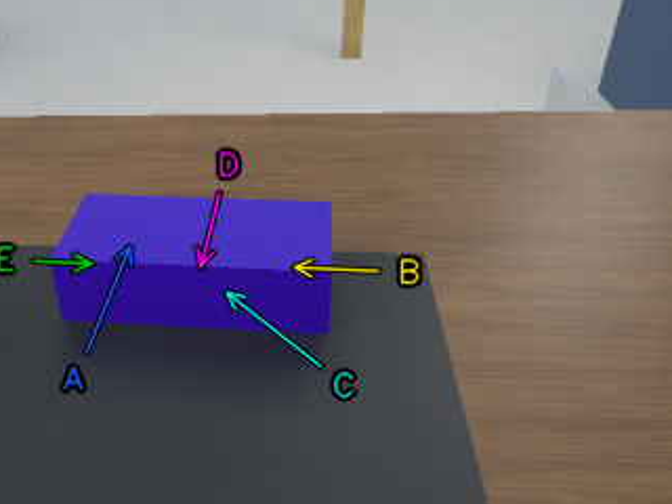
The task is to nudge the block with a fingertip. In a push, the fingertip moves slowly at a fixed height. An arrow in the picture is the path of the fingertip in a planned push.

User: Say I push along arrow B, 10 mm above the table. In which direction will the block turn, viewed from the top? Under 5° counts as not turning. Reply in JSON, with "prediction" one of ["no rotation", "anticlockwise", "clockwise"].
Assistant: {"prediction": "no rotation"}
